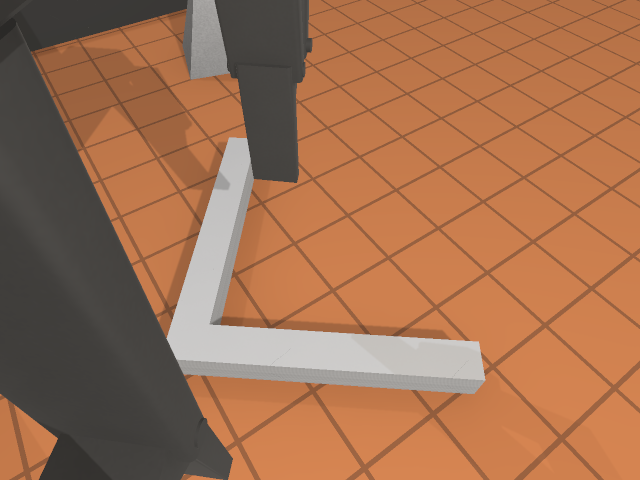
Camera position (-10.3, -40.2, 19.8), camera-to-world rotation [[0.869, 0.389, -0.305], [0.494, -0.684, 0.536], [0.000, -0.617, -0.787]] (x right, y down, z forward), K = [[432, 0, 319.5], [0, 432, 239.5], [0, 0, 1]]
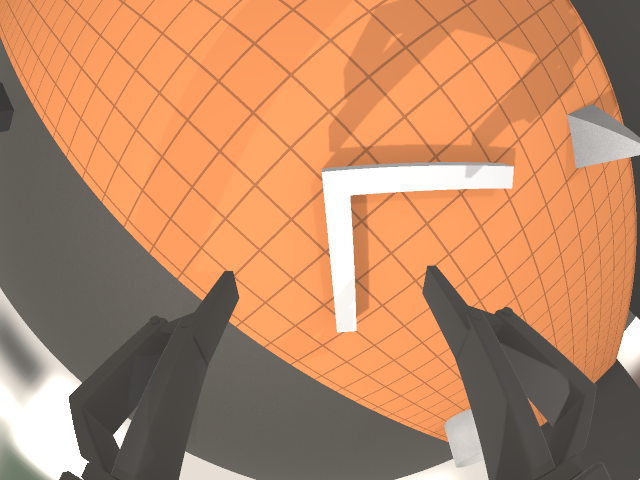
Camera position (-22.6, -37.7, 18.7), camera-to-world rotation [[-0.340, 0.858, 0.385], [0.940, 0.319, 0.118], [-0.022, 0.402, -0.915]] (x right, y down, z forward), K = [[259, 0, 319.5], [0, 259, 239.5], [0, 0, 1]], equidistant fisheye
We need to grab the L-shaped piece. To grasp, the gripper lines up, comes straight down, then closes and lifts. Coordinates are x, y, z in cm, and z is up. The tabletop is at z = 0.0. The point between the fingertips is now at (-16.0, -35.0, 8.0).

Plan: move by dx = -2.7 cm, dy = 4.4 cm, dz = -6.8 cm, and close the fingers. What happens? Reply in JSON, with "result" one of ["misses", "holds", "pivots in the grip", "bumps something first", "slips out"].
{"result": "bumps something first"}

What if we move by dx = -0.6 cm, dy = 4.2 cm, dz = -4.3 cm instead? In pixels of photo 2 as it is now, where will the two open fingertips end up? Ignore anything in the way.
(318, 262) and (454, 256)

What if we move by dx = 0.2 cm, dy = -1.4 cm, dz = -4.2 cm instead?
(234, 245) and (383, 241)
